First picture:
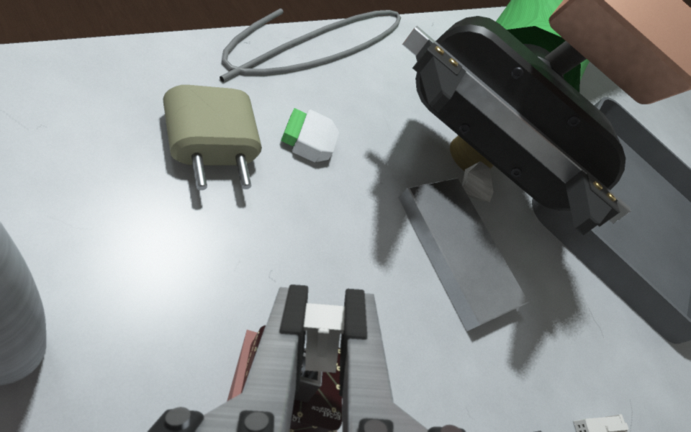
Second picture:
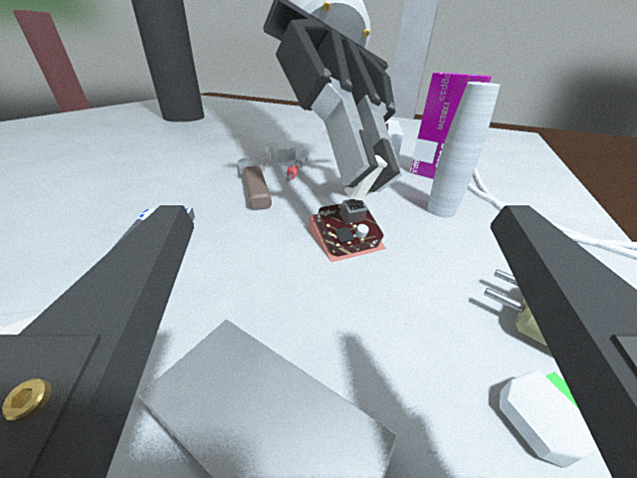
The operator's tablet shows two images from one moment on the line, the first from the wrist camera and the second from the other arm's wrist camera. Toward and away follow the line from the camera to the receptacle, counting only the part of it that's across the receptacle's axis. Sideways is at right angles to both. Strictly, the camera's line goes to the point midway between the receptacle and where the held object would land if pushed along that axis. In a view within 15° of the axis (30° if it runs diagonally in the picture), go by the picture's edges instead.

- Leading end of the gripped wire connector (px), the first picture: (321,361)
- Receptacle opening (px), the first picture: (304,366)
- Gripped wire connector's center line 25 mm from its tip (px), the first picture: (324,318)
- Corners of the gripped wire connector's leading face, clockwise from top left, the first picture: (307,349), (336,352), (335,373), (305,370)
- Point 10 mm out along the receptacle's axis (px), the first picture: (316,350)
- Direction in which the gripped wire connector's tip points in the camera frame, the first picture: [-0.08, 0.72, 0.69]
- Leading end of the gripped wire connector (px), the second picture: (352,195)
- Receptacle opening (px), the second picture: (355,204)
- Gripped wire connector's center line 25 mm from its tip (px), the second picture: (375,159)
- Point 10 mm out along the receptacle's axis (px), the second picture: (359,192)
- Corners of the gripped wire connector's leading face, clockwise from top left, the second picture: (343,190), (356,193), (361,200), (349,198)
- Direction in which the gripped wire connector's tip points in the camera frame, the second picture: [-0.43, 0.71, 0.56]
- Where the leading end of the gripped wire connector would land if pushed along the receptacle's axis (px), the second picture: (350,203)
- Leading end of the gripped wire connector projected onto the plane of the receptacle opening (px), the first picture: (313,372)
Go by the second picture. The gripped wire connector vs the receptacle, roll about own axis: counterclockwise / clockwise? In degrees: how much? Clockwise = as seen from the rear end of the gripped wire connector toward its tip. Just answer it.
Clockwise, 0.6°
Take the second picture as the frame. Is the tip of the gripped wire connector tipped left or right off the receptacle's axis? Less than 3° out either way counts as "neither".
Left
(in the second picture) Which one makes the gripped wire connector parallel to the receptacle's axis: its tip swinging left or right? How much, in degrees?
Right, 12.7°
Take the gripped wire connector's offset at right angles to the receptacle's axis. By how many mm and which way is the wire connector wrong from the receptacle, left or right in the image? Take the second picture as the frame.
3 mm left
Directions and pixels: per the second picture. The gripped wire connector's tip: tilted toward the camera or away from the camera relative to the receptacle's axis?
Toward
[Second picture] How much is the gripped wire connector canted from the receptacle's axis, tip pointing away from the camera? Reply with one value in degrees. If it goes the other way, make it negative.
-17.9
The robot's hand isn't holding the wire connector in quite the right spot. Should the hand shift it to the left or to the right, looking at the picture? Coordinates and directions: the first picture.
It should shift it to the left.
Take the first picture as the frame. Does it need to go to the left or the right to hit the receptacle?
left
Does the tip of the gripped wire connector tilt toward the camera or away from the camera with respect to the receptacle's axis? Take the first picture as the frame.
Away
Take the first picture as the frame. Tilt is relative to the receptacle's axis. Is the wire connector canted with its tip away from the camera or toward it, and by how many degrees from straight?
Tip away from the camera, 15.2°
